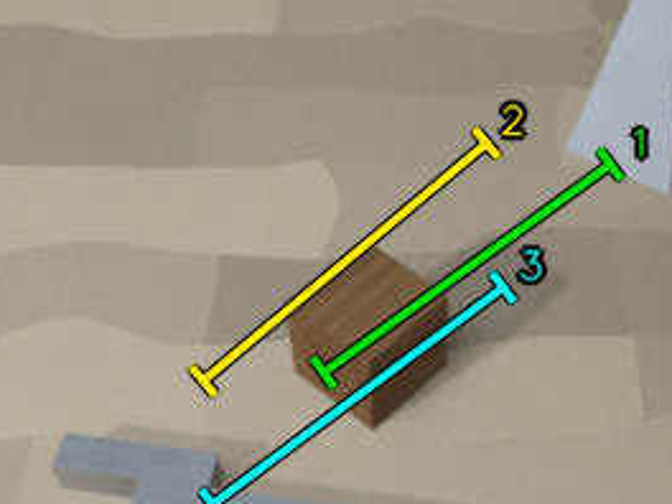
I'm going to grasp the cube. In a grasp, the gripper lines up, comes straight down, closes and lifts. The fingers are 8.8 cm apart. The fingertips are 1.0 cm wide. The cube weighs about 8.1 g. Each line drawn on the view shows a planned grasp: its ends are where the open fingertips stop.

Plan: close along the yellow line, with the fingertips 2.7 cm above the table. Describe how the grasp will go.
The fingers miss it, and close on air.
